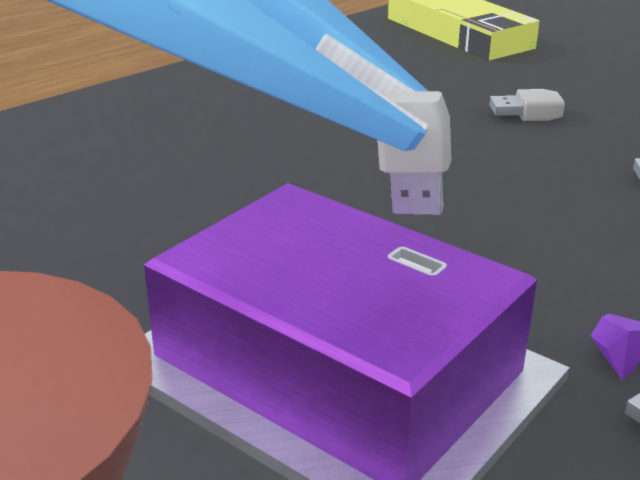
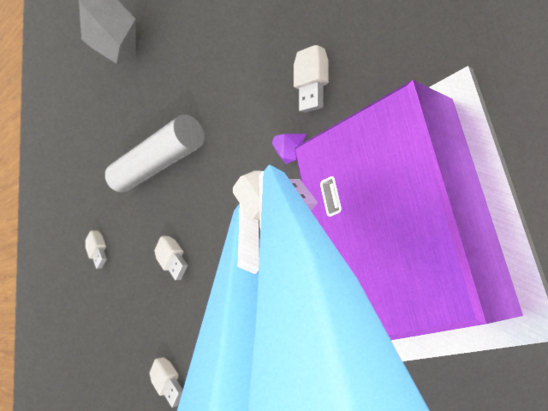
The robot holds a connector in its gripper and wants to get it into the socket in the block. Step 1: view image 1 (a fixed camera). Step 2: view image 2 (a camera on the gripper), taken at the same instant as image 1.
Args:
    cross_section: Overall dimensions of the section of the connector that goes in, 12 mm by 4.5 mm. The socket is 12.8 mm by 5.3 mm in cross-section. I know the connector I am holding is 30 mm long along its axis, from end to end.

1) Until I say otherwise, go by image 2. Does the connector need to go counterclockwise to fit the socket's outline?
No
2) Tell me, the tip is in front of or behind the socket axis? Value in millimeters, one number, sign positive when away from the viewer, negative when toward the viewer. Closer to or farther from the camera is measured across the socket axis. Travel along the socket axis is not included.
-0.3
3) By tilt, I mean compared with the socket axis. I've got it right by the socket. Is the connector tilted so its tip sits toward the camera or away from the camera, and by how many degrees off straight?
Tip away from the camera, 4°
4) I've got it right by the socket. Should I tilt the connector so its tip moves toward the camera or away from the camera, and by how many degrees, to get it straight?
Tip toward the camera, 4°
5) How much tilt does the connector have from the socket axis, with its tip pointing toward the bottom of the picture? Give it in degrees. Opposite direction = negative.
-6
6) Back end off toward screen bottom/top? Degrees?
Toward screen bottom, 6°
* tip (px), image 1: (418, 210)
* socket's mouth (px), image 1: (417, 260)
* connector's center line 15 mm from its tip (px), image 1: (415, 154)
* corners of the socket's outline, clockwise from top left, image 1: (390, 256), (402, 248), (443, 264), (432, 273)
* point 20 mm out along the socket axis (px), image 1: (421, 191)
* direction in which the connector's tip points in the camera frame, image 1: [0.10, 0.88, 0.46]
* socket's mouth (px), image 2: (330, 196)
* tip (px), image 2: (305, 194)
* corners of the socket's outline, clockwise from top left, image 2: (322, 183), (332, 178), (339, 210), (329, 214)
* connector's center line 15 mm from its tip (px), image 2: (277, 195)
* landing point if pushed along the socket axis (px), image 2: (331, 198)
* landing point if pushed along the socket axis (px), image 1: (414, 259)
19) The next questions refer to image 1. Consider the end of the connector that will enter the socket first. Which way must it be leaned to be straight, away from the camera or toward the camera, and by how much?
Away from the camera, 3°
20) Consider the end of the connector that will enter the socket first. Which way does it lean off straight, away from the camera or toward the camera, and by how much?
Toward the camera, 3°
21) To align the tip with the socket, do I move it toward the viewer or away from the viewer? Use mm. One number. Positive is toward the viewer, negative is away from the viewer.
+0.4
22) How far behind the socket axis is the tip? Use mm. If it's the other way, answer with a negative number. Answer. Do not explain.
+0.4
